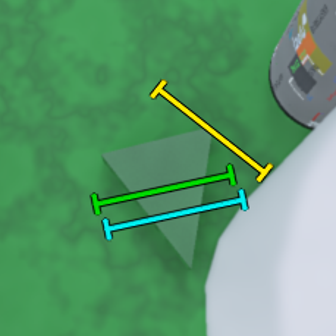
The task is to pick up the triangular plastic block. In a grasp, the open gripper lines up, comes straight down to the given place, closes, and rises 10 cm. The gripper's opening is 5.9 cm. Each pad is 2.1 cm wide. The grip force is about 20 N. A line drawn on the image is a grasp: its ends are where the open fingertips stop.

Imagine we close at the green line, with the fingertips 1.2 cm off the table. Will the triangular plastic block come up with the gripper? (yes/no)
yes
